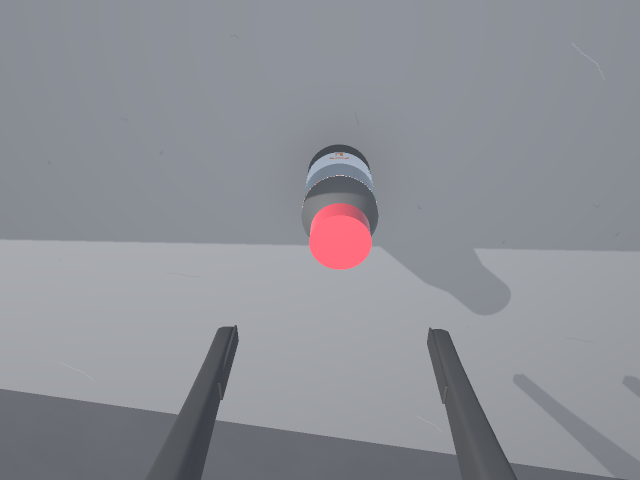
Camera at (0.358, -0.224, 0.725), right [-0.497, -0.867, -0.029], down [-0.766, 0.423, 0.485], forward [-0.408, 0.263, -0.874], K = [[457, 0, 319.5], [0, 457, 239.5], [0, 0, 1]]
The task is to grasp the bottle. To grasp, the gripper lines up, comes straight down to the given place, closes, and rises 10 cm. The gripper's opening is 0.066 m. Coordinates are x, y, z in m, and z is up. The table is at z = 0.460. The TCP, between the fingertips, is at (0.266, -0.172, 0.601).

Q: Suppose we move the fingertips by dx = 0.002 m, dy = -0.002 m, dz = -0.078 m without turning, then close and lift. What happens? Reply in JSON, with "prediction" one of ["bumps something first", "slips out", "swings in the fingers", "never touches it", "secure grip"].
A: {"prediction": "secure grip"}

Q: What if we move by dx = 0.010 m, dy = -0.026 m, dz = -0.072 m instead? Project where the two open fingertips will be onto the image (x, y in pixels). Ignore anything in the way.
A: (299, 195) and (442, 196)

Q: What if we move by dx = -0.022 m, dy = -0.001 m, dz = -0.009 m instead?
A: (277, 355) and (449, 357)

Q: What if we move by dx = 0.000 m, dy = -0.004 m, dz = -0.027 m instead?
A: (259, 285) and (425, 287)

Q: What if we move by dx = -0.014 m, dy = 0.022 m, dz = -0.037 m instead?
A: (231, 317) and (379, 318)

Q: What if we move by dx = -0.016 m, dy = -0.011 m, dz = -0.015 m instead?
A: (293, 325) and (465, 327)

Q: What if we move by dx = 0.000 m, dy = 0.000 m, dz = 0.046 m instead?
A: (205, 449) and (459, 454)

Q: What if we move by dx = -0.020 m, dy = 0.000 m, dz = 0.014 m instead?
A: (264, 400) and (459, 403)

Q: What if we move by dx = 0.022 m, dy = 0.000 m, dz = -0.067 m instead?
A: (237, 203) and (382, 204)
